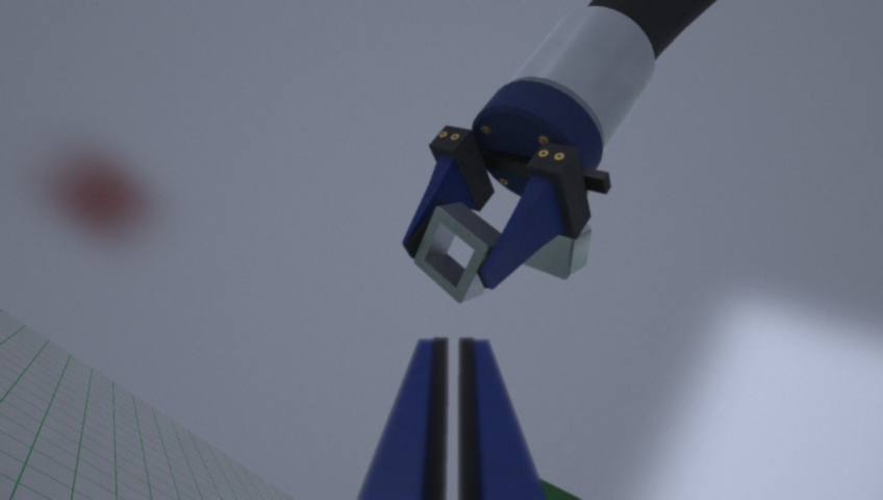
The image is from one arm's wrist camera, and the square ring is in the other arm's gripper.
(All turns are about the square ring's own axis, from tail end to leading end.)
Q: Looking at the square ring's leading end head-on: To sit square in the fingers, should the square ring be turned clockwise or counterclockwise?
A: Counterclockwise
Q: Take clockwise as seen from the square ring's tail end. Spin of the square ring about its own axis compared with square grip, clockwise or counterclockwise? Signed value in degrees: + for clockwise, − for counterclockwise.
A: -20
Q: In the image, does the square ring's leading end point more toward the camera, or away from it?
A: Toward
